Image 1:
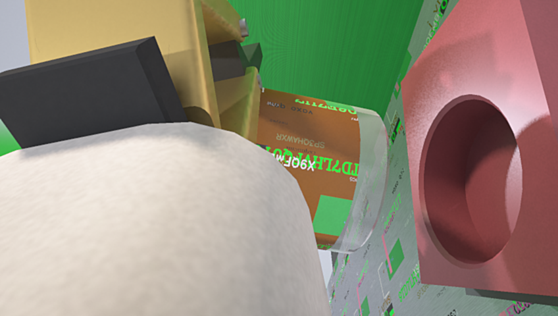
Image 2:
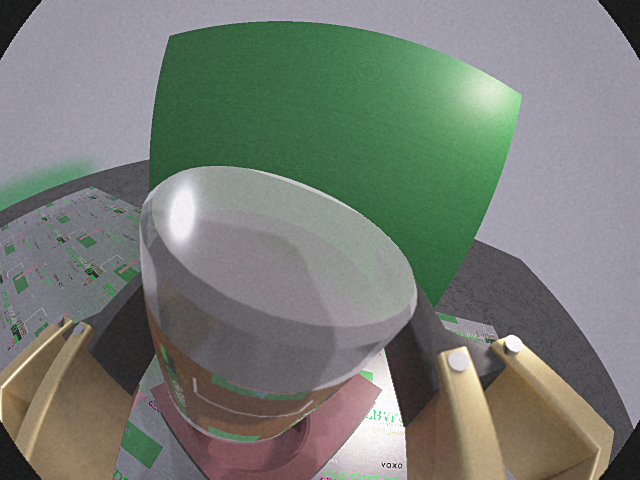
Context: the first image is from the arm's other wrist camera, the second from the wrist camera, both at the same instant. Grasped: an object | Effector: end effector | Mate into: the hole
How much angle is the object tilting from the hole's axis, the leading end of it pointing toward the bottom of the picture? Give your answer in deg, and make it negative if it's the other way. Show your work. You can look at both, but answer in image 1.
Leading end at [357, 181]
30 mm back along its center line: [294, 169]
If it were straight, that would be at [292, 178]
The difference has a component of 8.8 px toward the top of the picture
At about 2.22 px/mm, that's 8.8 / 2.22 = 4.0 mm
Its back end leans asin(4.0 / 30) = 8° that way, so its leading end points toward the bottom of the picture
Answer: 8
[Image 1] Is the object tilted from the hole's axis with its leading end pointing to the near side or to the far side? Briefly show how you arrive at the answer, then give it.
If it were straight, the object would be seen about 75° from end-on
It's seen about 70° from end-on
Its back end leans 75 - 70 = 5° to the near side, so its leading end points to the far side
Answer: far side
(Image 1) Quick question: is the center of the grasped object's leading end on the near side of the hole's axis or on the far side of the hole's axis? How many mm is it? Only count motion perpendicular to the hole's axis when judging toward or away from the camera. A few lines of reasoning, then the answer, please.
Image 1: leading end at [357, 181], hole at [456, 180]
Image 2: leading end at [236, 377], hole at [248, 414]
Let g be the gap along the axis, d the offset away from image 1's camera, and s the offset downward in image 1
s ≈ 2.5 mm
In image 1 it looks 39.6 mm out along the axis: 0.86 g + 0.5 d = 39.6
In image 2 it looks 17.5 mm out along the axis: 0.3 g + 0.88 d - 0.38 s = 17.5
Solving: g = 42.2 mm, d = 6.6 mm
Answer: 6.6 mm to the far side
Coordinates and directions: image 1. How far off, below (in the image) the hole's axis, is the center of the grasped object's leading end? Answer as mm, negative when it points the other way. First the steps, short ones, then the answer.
Leading end at [357, 181], hole at [456, 180]
Gap along the axis ≈ 41.8 mm
Pushed straight in, it lands at [448, 185]
Its miss has a component of 5.6 px toward the bottom of the picture
Scale that way ≈ 2.23 px/mm
Offset = 5.6 / 2.23 = 2.5 mm
Answer: 2.5
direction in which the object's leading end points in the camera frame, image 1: [0.98, 0.18, 0.10]
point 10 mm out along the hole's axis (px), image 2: [248, 409]
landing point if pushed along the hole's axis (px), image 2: [239, 406]
